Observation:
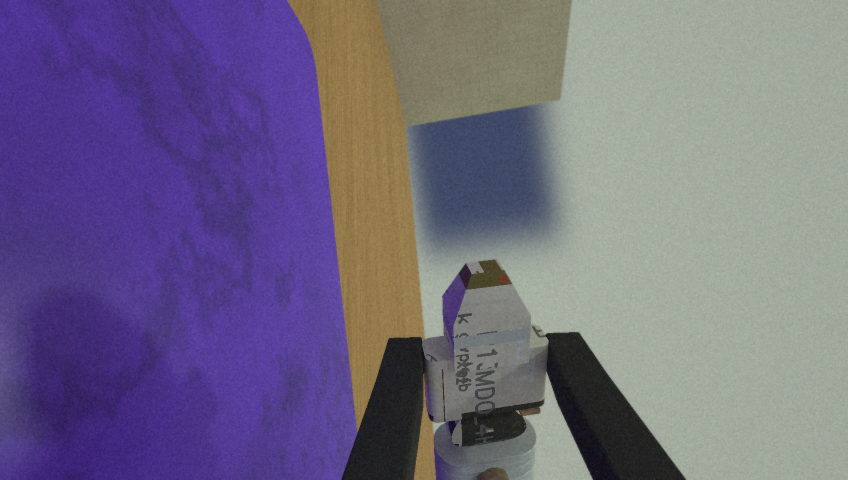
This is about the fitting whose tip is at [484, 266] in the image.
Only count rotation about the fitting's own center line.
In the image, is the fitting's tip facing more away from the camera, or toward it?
Toward
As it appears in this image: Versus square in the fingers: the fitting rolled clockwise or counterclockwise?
Counterclockwise
